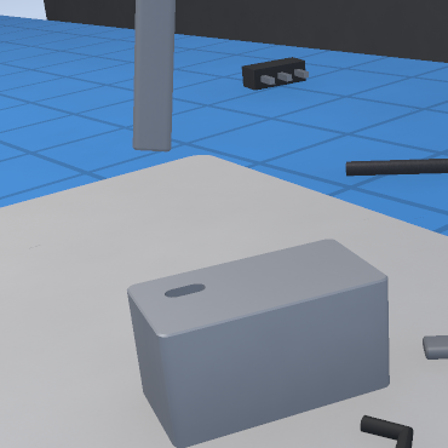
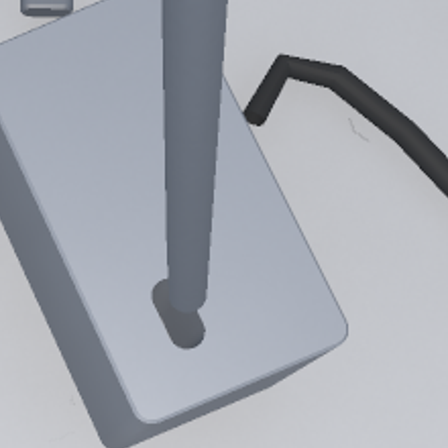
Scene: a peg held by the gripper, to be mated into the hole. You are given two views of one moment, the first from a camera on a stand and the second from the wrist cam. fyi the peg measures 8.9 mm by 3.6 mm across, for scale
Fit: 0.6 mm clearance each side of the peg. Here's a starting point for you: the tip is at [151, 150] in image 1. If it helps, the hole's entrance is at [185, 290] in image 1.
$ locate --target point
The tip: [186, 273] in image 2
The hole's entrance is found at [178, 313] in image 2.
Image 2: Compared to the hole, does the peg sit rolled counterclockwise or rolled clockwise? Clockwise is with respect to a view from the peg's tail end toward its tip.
clockwise
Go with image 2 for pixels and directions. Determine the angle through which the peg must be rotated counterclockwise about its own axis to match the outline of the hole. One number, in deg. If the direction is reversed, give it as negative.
+22.8
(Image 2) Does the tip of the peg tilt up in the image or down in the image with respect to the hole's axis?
down
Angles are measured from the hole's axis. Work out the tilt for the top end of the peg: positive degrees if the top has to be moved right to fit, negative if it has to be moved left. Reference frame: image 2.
+11.8°
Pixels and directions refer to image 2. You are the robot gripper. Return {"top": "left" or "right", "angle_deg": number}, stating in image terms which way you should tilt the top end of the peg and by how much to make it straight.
{"top": "right", "angle_deg": 11.8}
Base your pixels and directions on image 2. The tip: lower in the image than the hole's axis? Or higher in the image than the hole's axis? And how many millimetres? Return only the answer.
lower, 4 mm
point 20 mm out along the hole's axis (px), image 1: [175, 212]
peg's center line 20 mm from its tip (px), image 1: [154, 60]
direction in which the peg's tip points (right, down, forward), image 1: [-0.05, 0.97, 0.23]
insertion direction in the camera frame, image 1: [0.09, 0.90, 0.42]
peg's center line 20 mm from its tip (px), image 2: [188, 174]
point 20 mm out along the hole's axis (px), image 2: [216, 268]
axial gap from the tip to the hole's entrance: 33 mm
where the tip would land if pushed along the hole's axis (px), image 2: [129, 346]
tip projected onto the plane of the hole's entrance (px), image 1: [169, 280]
